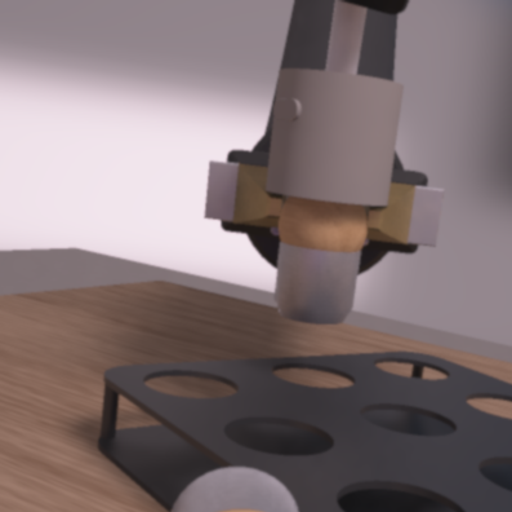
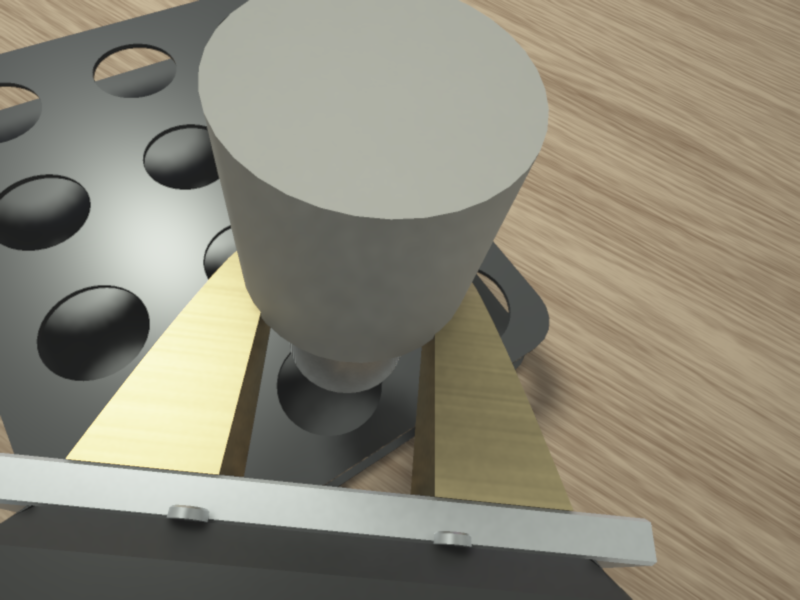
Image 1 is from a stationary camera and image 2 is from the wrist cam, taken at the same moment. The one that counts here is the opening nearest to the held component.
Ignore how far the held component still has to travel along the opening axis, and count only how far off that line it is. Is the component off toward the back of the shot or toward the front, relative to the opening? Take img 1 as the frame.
Toward the front

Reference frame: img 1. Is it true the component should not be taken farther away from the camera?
No

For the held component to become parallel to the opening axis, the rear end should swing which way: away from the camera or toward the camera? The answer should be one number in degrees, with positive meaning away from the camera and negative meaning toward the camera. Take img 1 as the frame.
1.1

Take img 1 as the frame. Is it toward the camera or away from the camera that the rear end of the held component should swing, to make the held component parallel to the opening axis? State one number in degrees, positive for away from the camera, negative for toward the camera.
1.1

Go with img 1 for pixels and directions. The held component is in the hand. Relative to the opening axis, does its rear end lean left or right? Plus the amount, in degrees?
Left, 0.7°
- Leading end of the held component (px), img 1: (311, 316)
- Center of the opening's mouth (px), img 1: (313, 374)
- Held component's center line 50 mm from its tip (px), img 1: (329, 171)
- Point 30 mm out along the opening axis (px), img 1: (324, 291)
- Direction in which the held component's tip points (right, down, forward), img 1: [-0.12, 0.97, 0.20]
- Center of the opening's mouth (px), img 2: (330, 383)
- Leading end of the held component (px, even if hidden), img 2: (345, 347)
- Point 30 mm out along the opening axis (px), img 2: (331, 342)
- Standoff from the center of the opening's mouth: 21.1 mm
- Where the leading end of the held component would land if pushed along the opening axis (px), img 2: (343, 375)
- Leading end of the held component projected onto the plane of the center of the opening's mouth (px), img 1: (303, 375)
